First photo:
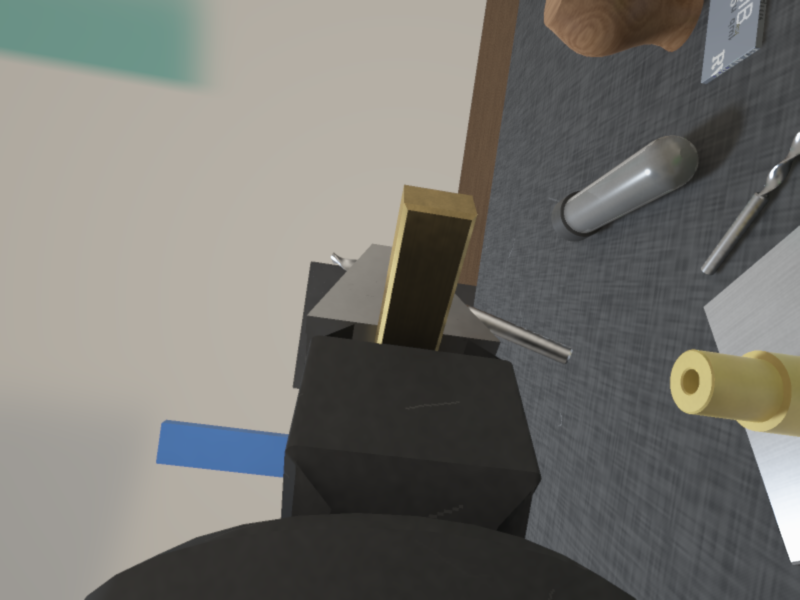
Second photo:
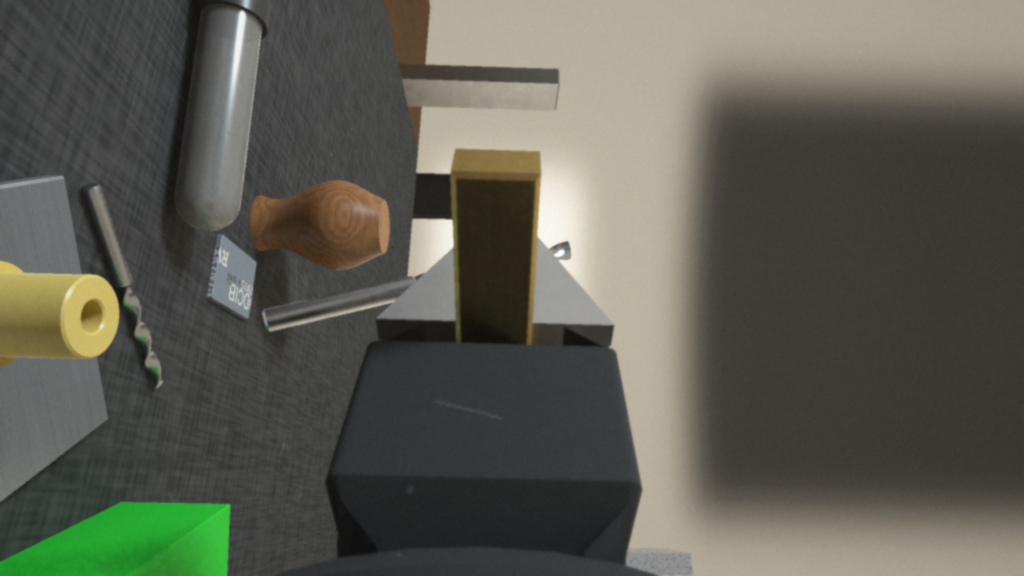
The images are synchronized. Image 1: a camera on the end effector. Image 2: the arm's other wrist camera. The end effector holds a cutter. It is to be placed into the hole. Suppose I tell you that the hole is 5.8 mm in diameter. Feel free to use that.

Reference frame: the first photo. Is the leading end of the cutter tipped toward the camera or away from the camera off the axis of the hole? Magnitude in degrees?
Toward, 20 deg
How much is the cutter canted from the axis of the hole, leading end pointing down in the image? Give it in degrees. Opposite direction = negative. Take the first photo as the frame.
16
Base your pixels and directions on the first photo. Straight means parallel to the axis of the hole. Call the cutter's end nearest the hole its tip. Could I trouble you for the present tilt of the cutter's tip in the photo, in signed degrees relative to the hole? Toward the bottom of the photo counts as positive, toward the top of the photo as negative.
+16°
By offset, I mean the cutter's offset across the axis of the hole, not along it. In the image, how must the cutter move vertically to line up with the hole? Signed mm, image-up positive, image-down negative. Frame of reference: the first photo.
-2 mm
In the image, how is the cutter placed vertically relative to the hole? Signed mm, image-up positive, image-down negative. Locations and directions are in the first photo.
+2 mm
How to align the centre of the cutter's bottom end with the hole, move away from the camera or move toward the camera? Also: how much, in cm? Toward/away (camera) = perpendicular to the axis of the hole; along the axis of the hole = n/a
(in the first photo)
0.0 cm
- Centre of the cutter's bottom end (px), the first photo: (569, 356)
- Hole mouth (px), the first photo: (689, 381)
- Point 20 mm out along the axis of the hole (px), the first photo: (607, 369)
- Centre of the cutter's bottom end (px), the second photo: (264, 321)
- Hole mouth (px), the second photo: (93, 316)
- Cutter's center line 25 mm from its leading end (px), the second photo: (399, 289)
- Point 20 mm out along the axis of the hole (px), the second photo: (208, 319)
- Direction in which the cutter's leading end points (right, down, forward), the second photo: [-0.90, 0.23, -0.36]
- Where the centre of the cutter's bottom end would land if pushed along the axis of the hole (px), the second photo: (100, 317)
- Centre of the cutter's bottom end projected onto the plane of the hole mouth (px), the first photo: (689, 373)
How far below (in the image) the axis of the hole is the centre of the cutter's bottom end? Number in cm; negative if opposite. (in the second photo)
0.0
